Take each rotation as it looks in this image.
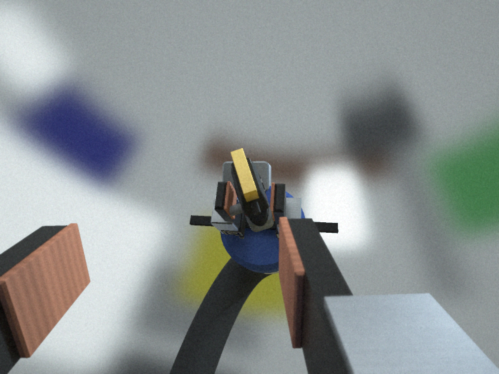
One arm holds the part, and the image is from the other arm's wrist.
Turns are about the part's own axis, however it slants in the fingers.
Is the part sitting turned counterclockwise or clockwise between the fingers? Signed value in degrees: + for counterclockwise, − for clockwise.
+22
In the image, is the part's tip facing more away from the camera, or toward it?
toward
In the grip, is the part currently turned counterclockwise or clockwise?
counterclockwise
